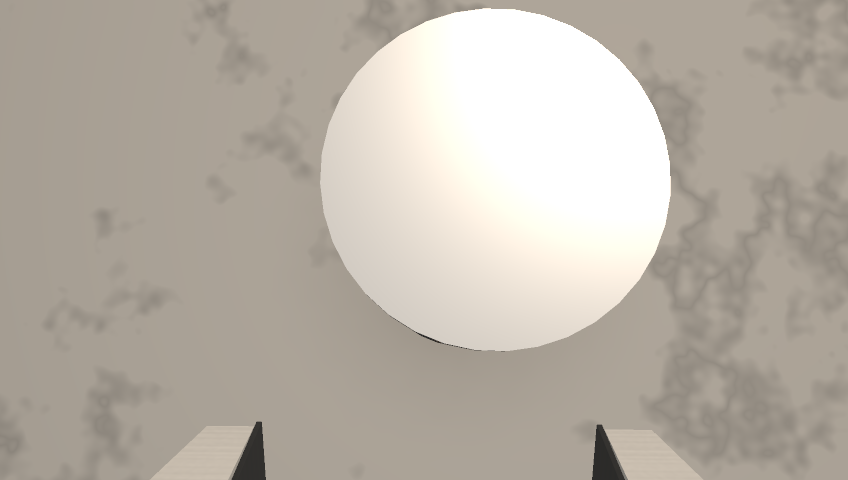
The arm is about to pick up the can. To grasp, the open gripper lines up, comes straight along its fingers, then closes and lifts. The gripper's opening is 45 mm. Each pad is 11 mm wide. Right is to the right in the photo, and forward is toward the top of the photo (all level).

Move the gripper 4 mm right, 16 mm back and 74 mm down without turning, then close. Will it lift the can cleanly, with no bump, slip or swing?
No.

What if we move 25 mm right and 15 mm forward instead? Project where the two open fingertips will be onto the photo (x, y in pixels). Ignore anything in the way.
(447, 346) and (770, 349)

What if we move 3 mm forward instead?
(266, 430) and (594, 433)
